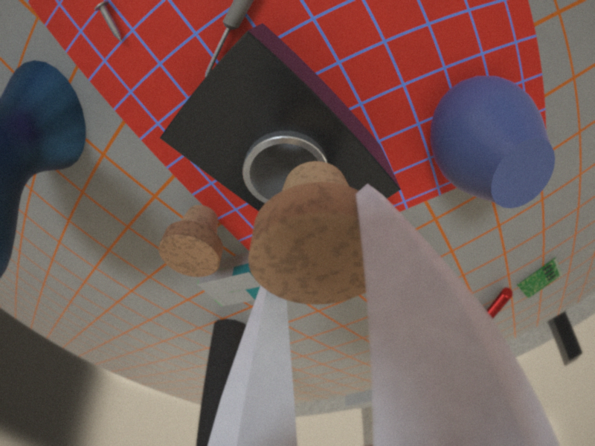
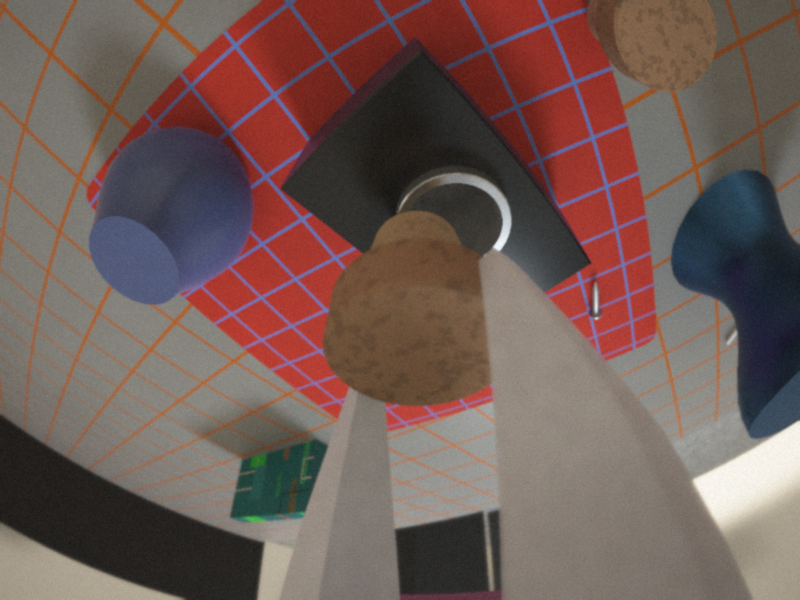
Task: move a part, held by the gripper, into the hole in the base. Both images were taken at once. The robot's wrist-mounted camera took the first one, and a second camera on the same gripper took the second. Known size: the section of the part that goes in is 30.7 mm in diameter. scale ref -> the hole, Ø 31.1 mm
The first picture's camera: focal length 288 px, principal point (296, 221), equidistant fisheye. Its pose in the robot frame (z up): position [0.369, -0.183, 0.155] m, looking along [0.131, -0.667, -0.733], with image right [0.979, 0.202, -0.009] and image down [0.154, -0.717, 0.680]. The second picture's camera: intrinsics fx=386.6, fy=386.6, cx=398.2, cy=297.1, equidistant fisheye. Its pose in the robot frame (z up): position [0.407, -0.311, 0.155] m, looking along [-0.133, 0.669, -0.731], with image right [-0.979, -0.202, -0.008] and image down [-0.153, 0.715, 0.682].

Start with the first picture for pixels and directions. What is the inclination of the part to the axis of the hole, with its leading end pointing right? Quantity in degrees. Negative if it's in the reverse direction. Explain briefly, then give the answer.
Leading end at (315, 187)
30 mm back along its center line: (319, 243)
If it were straight, that would be at (319, 243)
The difference has a component of 0.1 px left
At about 3.11 px/mm, that's 0.1 / 3.11 = 0.0 mm
Its back end leans asin(0.0 / 30) = 0° that way
Answer: 0
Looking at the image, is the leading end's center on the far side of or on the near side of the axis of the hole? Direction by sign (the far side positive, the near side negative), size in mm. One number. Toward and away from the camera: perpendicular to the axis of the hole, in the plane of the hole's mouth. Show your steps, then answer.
The first picture: leading end at (315, 187), hole at (285, 175)
The second picture: leading end at (416, 247), hole at (454, 227)
Let g be the gap along the axis, d the offset away from the first picture's camera, and s the offset to the right in the first picture
s ≈ 12.3 mm
In the first picture it looks 3.9 mm out along the axis: 0.56 g + 0.83 d - 0.07 s = 3.9
In the second picture it looks 3.5 mm out along the axis: 0.55 g - 0.81 d - 0.2 s = 3.5
Solving: g = 9.7 mm, d = -0.8 mm
Answer: -0.8
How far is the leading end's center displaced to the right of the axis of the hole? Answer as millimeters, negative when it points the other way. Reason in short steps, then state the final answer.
Leading end at (315, 187), hole at (285, 175)
Gap along the axis ≈ 9.9 mm
Pushed straight in, it lands at (314, 174)
Its miss has a component of 28.9 px right
Scale that way ≈ 2.35 px/mm
Offset = 28.9 / 2.35 = 12.3 mm
Answer: +12.3
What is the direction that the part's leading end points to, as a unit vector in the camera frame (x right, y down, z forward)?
[0.01, -0.68, 0.74]
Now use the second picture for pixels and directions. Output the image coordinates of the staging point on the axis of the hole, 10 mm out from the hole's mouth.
(458, 245)
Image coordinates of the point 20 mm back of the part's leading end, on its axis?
(418, 293)
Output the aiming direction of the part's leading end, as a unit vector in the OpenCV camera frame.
[0.01, -0.68, 0.73]
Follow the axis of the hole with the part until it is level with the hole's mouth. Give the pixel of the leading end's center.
(415, 228)
